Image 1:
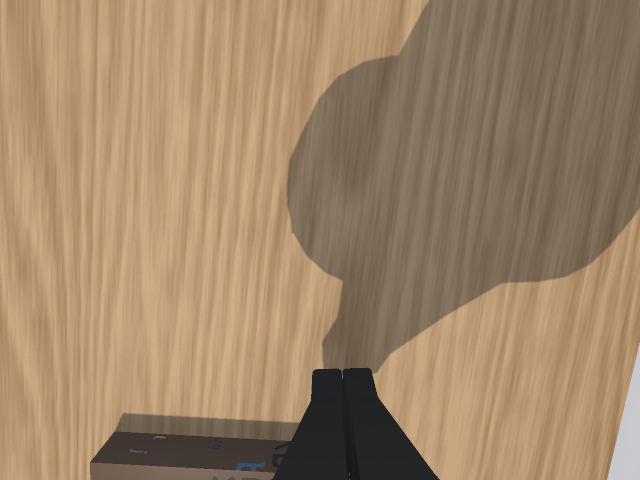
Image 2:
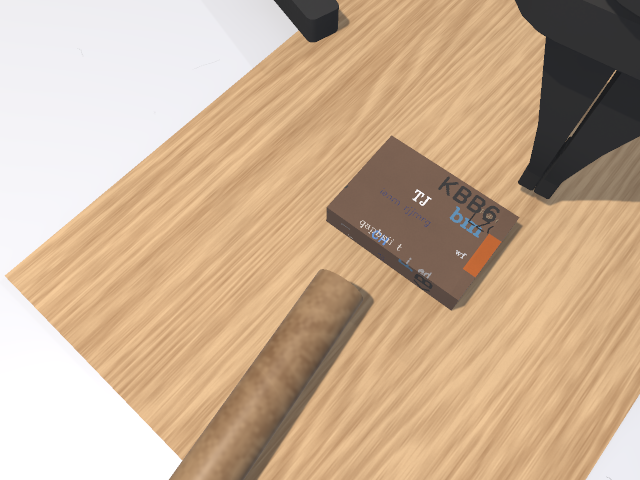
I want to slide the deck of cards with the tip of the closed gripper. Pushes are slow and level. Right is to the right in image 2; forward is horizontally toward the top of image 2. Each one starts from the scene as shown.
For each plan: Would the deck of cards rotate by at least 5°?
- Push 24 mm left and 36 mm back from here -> Yes
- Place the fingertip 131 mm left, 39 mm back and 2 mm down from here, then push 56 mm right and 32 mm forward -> Yes
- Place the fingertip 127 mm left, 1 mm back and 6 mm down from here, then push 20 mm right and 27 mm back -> Yes
